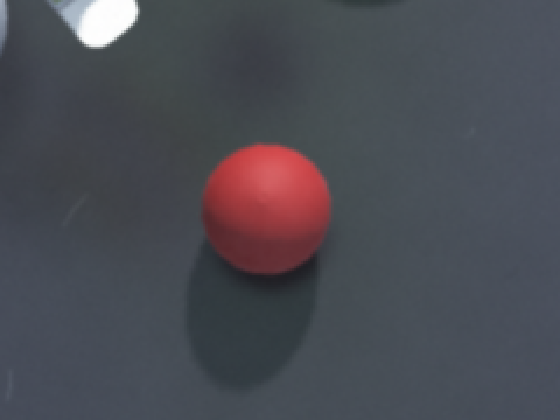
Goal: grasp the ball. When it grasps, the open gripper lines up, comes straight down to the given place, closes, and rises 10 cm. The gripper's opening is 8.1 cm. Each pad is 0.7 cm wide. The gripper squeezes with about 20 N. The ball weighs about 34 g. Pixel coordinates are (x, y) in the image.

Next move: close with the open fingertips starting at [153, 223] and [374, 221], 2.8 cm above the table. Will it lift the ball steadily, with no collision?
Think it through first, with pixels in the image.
Way in: clear.
The fingers overlap it by 2.0 cm from their tips.
Width at the pads: 4.5 cm
Once gripped, the pads press on it about 15° from head-on.
Weight: about 34 g
Center of mass: [266, 209], 0.6 cm horizontally from the middle of where it's gripped
The pads can hold that.
Answer: Yes.
